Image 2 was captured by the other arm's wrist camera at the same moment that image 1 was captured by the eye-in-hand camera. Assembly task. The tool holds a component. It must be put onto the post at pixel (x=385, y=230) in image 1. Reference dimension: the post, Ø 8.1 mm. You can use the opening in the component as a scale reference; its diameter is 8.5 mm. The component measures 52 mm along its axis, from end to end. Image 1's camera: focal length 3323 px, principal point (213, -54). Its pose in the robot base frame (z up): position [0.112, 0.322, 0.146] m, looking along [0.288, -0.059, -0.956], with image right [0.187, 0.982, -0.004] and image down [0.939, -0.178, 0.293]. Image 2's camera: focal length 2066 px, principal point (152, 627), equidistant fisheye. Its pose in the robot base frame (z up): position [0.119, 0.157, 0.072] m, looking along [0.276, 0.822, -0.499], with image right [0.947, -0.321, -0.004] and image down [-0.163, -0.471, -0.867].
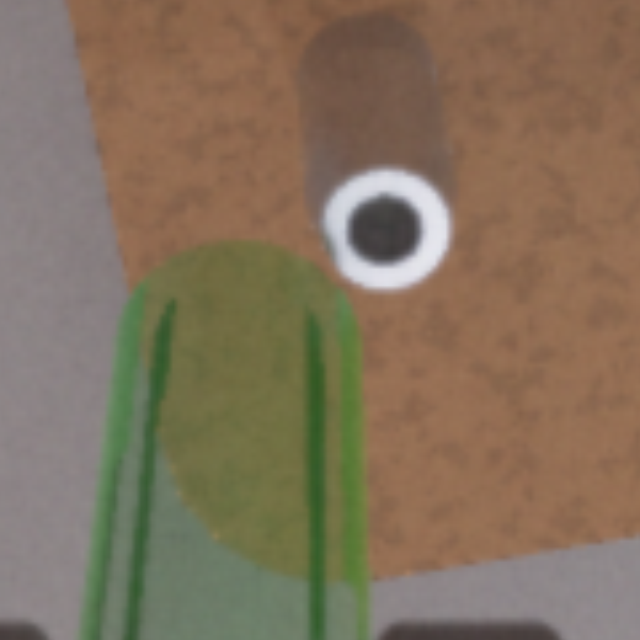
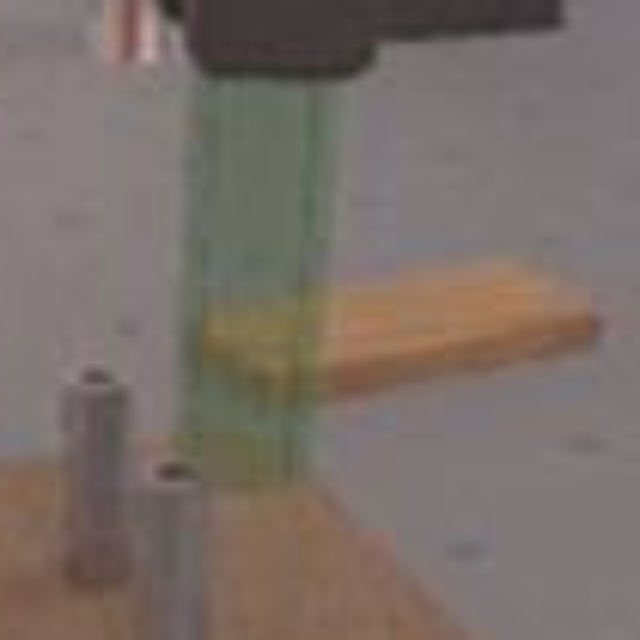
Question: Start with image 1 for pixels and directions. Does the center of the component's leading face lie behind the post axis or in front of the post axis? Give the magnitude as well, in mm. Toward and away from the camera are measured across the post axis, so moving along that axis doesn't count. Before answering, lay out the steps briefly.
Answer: Image 1: leading end at (238, 350), post at (385, 230)
Image 2: leading end at (242, 464), post at (175, 472)
Let g be the gap along the axis, d the offset away from image 1's camera, and s the offset to the right in image 1
s ≈ -7.7 mm
In image 1 it looks 5.0 mm out along the axis: 0.38 g + 0.92 d + 0.06 s = 5.0
In image 2 it looks 0.7 mm out along the axis: 0.9 g + 0.09 d + 0.42 s = 0.7
Solving: g = 3.9 mm, d = 4.3 mm
Final answer: 4.3 mm behind
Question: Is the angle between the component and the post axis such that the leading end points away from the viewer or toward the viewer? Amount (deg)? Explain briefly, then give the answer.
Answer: Leading end at (238, 350)
20 mm back along its center line: (229, 551)
If it were straight, that would be at (240, 536)
The difference has a component of 15.1 px away from the viewer
At about 20.51 px/mm, that's 15.1 / 20.51 = 0.7 mm
Its tail end leans asin(0.7 / 20) = 2° that way, so its leading end points toward the viewer
Final answer: 2 degrees toward
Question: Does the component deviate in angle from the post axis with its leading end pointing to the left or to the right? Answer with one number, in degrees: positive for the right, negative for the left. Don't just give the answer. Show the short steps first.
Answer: Leading end at (238, 350)
20 mm back along its center line: (229, 551)
If it were straight, that would be at (240, 536)
The difference has a component of 12.2 px to the left
At about 22.69 px/mm, that's 12.2 / 22.69 = 0.5 mm
Its tail end leans asin(0.5 / 20) = 1° that way, so its leading end points to the right
Final answer: 1
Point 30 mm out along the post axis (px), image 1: (418, 499)
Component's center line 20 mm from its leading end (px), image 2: (255, 252)
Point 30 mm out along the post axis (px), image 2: (175, 159)
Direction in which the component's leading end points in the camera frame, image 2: [-0.04, 0.86, 0.51]
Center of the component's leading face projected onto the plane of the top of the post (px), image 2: (241, 505)
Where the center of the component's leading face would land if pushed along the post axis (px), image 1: (238, 318)
